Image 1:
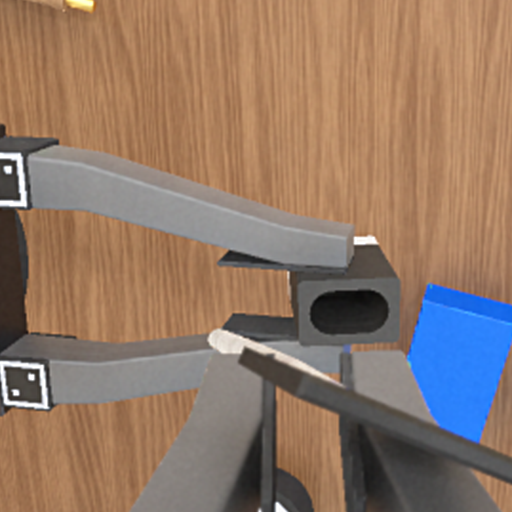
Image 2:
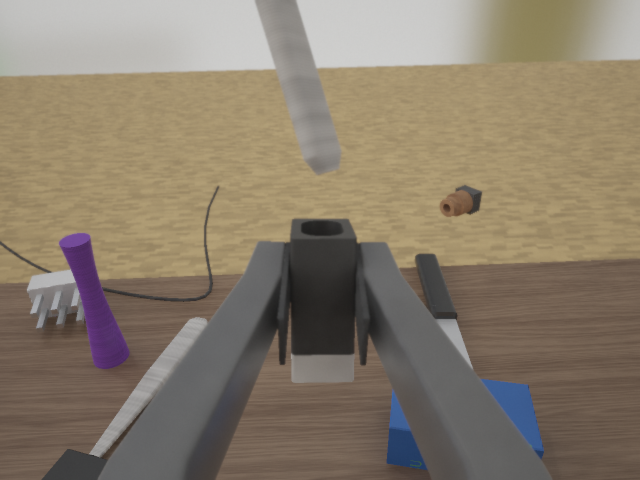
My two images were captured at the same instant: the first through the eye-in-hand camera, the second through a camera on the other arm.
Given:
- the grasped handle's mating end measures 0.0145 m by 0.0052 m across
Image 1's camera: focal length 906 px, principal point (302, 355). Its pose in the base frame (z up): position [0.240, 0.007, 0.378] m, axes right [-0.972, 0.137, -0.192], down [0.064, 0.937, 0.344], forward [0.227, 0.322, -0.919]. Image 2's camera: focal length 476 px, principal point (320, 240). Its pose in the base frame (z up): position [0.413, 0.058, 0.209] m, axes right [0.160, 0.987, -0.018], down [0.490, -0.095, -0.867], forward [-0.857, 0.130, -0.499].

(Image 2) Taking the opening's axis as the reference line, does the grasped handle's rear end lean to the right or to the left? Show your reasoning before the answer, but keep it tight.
Leading end at (328, 171)
30 mm back along its center line: (289, 44)
If it were straight, that would be at (329, 34)
The difference has a component of 40.3 px to the left
At about 4.48 px/mm, that's 40.3 / 4.48 = 9.0 mm
Its rear end leans asin(9.0 / 30) = 17° that way, so its leading end points to the right
Final answer: Left

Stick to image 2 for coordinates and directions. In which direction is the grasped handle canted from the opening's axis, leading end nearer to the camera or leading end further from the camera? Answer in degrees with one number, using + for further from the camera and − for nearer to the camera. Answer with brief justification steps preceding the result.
If it were straight, the grasped handle would be seen about 84° from end-on
It's seen about 91° from end-on
Its rear end leans 91 - 84 = 7° further from the camera, so its leading end points nearer to the camera
Final answer: -7

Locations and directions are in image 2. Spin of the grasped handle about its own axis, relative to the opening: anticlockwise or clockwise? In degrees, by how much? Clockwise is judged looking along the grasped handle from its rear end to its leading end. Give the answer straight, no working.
26 degrees clockwise

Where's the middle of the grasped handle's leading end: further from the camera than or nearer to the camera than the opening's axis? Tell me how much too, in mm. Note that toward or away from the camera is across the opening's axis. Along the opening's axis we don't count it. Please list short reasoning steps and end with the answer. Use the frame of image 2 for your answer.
Image 2: leading end at (328, 171), opening at (321, 227)
Image 1: leading end at (233, 345), opening at (349, 312)
Let g be the gap along the axis, d the offset away from image 2's camera, and s the offset to the right in image 2
s ≈ 1.6 mm
In image 2 it looks 13.1 mm out along the axis: 0.98 g + 0.22 d = 13.1
In image 1 it looks -30.5 mm across the axis (right is positive): 0.92 d - 0.39 s = -30.5
Solving: g = 20.7 mm, d = -32.5 mm
Final answer: 32.5 mm nearer

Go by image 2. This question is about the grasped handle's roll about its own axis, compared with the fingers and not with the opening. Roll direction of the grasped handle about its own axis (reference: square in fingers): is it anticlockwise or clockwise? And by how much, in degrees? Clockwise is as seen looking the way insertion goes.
24 degrees clockwise
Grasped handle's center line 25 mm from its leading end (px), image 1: (248, 352)
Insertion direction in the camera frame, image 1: [-0.08, -0.37, 0.92]
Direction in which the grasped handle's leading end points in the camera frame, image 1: [-0.21, -0.07, 0.98]
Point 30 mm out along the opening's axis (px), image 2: (322, 128)
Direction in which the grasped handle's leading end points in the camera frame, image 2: [0.30, 0.95, 0.11]
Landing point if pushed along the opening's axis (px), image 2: (327, 256)
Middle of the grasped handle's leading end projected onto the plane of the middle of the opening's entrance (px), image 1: (233, 318)
